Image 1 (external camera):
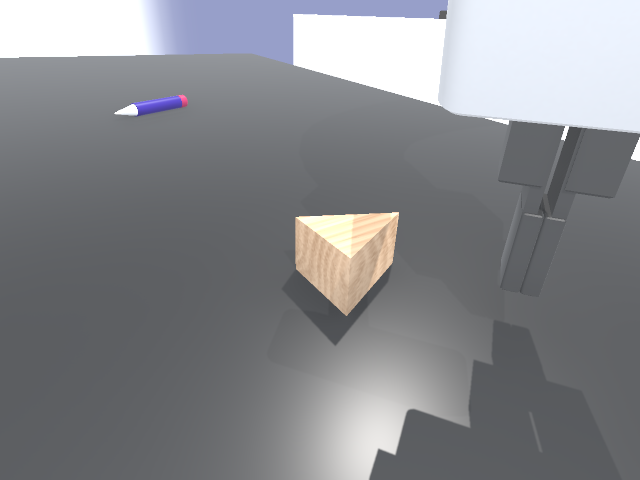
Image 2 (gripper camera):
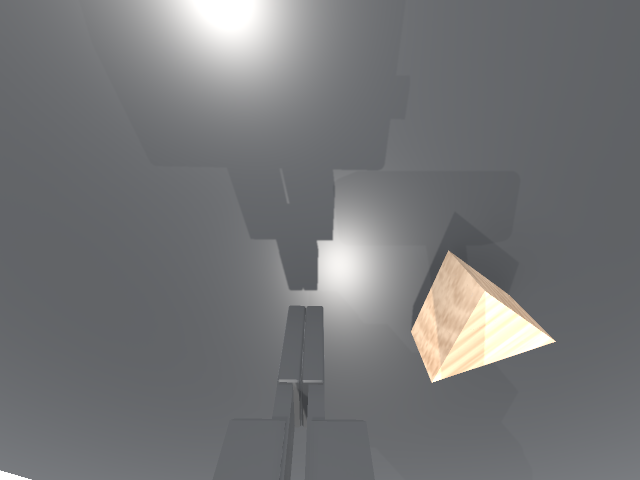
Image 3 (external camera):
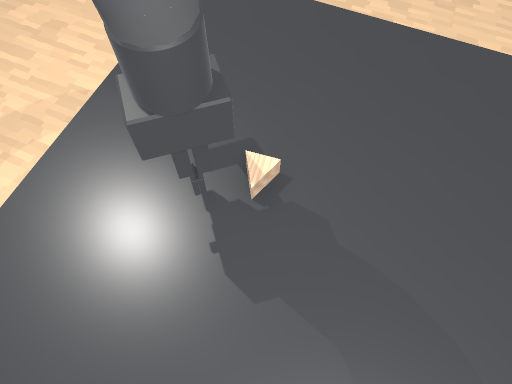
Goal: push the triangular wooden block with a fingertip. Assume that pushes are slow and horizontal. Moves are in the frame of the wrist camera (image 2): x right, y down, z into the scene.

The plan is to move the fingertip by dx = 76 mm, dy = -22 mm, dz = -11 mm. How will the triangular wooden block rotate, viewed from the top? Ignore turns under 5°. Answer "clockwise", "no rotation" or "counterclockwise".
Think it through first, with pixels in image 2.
The push goes from (306, 327) to (496, 280).
In image 2, it goes mostly right.
The center of mass is at (469, 315). Projected to the push's height, it's at (479, 328).
The push's line passes above the center of mass.
Pushing right, above the center of mass, turns it clockwise.
Answer: clockwise
